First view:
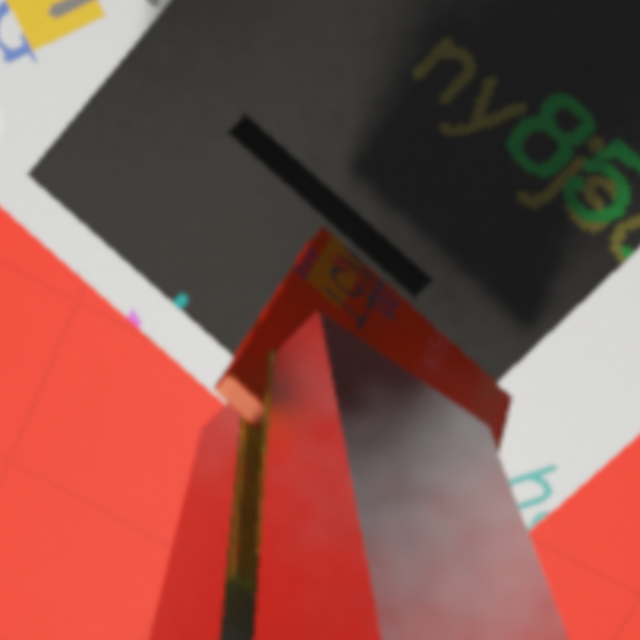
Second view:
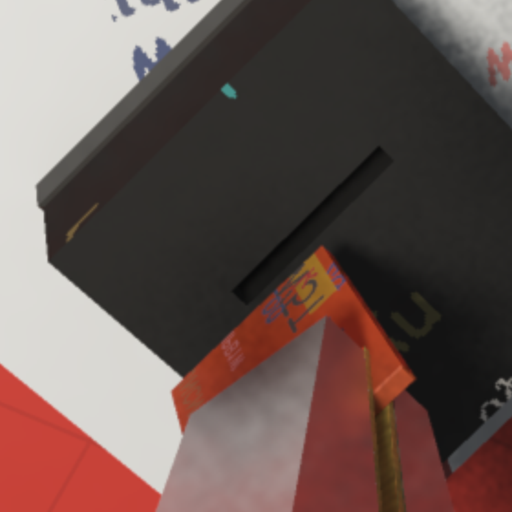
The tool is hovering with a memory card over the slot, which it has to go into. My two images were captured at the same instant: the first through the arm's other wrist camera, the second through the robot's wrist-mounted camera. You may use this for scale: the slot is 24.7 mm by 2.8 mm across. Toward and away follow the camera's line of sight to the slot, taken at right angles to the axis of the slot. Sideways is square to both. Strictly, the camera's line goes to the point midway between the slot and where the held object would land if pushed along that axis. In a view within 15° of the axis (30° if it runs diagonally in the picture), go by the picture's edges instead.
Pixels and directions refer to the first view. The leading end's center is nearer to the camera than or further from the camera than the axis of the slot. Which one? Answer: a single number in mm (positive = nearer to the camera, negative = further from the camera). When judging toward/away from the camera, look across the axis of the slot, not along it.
-3
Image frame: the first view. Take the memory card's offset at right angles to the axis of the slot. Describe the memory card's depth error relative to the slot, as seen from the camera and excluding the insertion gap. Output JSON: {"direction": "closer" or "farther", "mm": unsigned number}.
{"direction": "farther", "mm": 3}
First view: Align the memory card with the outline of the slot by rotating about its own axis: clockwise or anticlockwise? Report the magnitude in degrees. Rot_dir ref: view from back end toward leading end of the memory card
1° anticlockwise
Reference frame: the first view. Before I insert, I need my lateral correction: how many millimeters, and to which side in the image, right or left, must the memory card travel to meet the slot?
12 mm, left
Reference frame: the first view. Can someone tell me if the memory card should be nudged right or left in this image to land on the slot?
It should be nudged left.
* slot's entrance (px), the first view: (330, 206)
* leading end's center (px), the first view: (411, 317)
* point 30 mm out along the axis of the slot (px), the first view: (249, 330)
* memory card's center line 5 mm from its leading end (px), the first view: (402, 339)
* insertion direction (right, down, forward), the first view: [0.23, -0.27, 0.93]
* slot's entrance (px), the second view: (312, 226)
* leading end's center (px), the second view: (251, 323)
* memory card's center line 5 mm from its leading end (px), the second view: (259, 341)
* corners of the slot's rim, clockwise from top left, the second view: (230, 291), (379, 145), (394, 160), (247, 306)
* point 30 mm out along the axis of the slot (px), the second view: (380, 326)
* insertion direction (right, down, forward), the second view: [-0.19, -0.26, 0.95]
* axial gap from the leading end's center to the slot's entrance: 7 mm
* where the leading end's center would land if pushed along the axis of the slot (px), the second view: (240, 298)
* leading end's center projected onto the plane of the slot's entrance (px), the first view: (424, 287)
